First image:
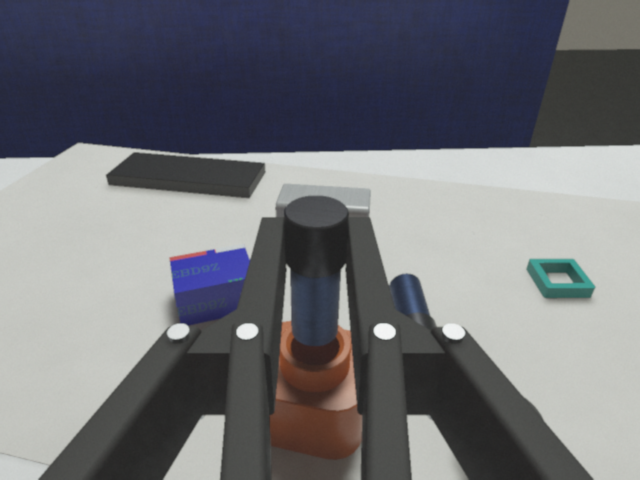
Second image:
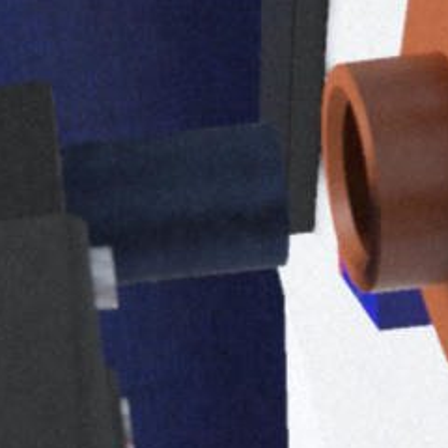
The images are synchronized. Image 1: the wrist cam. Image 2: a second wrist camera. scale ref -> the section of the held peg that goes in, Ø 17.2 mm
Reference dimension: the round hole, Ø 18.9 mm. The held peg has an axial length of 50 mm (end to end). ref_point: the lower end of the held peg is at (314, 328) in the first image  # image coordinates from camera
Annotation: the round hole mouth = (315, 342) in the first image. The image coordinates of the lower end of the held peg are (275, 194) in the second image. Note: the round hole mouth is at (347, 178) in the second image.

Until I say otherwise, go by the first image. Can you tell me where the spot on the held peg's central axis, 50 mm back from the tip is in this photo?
(316, 211)
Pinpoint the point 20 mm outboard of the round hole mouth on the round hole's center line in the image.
(315, 303)
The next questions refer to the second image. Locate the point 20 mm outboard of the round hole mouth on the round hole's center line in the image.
(176, 198)
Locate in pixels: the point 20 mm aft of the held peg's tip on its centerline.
(105, 213)
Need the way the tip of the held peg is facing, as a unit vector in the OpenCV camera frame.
[0.99, -0.11, -0.08]
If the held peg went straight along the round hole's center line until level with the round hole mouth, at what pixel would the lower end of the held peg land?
(349, 185)
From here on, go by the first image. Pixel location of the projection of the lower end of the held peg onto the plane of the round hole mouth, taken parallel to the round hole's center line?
(314, 345)
